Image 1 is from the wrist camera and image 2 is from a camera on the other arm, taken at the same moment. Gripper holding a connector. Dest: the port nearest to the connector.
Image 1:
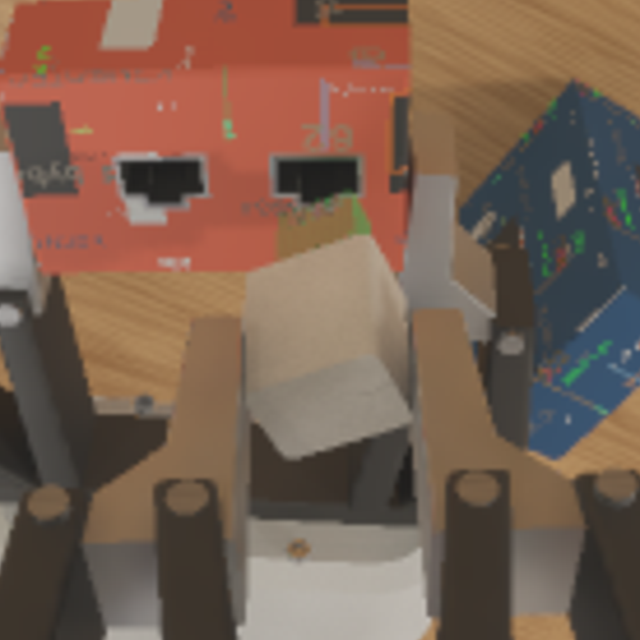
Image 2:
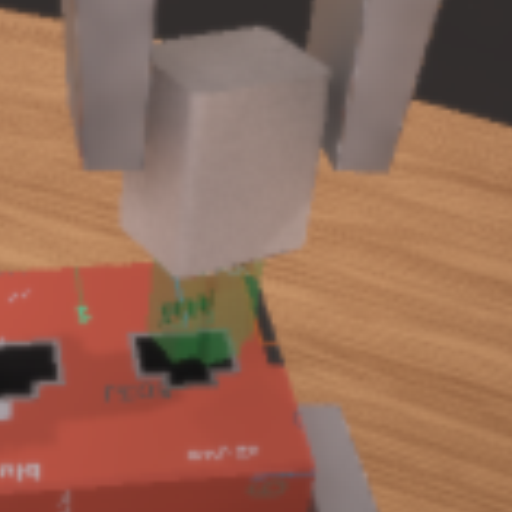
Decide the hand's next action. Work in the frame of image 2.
Tilt the connector's rear end 6° closer to the camera, pivoting on its tip. Twist it 22° clockwise, as seen from its rear end. Move the connector 2 mm left and 3 mm farther from the camera. Then slide it straight in.
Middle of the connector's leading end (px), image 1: (323, 218)
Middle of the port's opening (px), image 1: (316, 176)
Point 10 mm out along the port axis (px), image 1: (314, 223)
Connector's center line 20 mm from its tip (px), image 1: (326, 310)
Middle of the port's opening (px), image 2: (183, 353)
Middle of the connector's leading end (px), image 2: (199, 336)
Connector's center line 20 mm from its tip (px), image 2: (216, 200)
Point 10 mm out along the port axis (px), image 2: (188, 295)
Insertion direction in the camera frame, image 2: [-0.03, 0.61, 0.79]
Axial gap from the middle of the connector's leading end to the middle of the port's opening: 6 mm
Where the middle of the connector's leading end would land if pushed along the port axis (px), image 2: (195, 369)
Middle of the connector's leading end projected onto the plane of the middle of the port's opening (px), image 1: (324, 191)
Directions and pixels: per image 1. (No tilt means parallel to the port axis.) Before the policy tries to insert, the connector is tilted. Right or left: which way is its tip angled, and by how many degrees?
Left, 2 degrees
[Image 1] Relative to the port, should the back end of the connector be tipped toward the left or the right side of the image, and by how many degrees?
Toward the left side, 2 degrees
